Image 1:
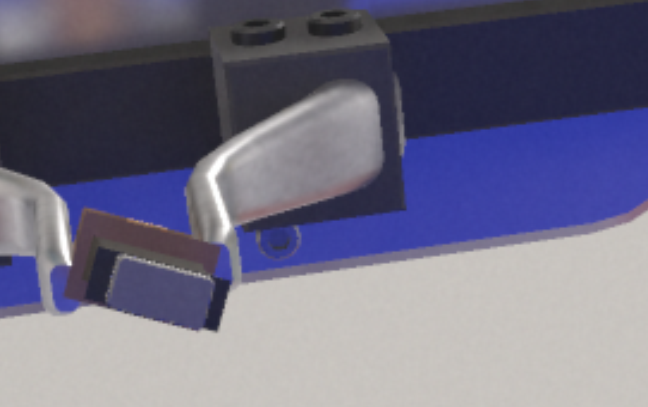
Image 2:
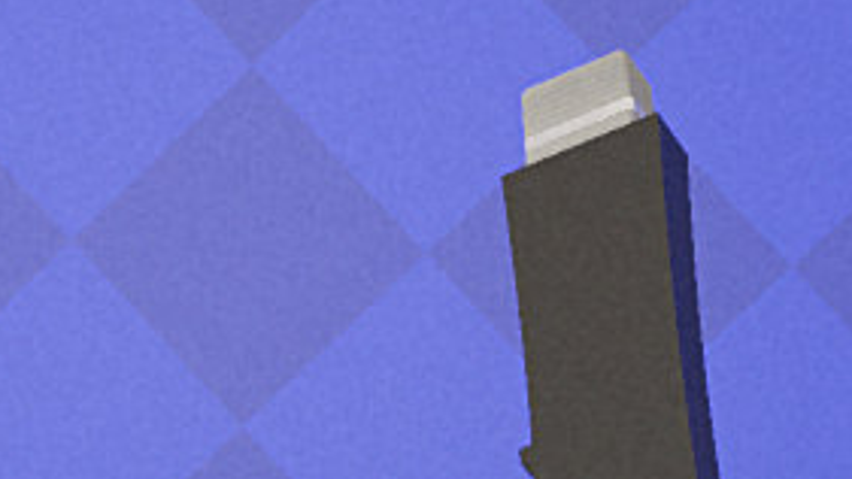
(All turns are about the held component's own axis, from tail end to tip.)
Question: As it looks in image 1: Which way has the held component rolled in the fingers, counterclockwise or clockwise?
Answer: Clockwise
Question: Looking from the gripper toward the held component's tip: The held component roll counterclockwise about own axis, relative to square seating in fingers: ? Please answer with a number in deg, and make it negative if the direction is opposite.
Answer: 23
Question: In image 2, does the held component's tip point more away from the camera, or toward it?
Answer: Away
